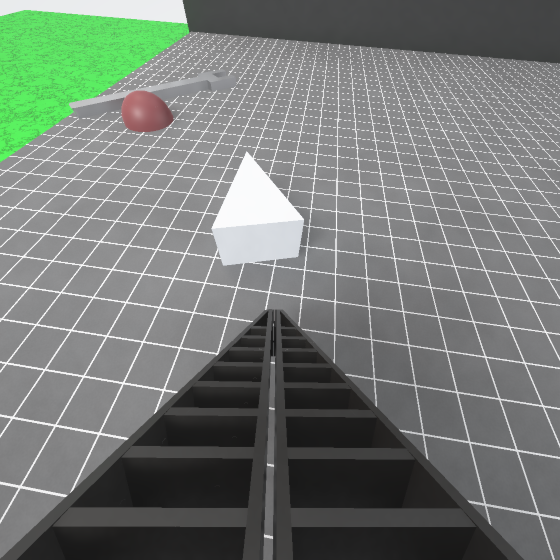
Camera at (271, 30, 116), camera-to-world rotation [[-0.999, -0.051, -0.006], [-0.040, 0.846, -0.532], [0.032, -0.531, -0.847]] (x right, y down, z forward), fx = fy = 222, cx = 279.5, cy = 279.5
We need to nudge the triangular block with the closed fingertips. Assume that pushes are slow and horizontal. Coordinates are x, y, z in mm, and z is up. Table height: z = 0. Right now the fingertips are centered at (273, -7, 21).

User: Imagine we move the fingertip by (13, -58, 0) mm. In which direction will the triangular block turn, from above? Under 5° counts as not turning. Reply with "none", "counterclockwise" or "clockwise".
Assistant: none

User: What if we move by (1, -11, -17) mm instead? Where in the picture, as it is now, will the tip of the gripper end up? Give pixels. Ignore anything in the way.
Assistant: (272, 314)
